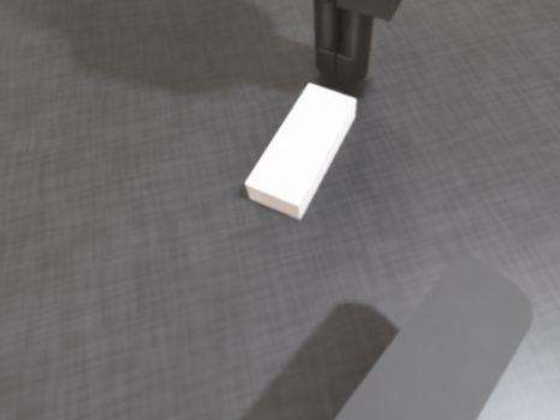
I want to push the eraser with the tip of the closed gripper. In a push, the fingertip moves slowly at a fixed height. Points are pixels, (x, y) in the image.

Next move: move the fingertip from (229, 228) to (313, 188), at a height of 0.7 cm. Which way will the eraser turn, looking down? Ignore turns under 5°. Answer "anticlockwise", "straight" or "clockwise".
anticlockwise
